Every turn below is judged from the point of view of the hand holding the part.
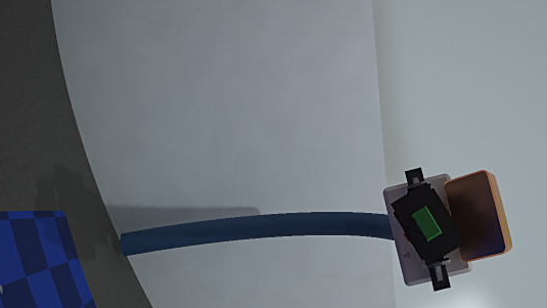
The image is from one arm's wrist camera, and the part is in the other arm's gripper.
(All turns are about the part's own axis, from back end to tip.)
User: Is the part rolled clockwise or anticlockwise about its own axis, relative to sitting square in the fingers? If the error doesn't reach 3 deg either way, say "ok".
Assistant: Clockwise
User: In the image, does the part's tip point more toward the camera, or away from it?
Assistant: Toward
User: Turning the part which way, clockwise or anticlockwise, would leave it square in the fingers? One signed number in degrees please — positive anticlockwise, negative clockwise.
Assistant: 17
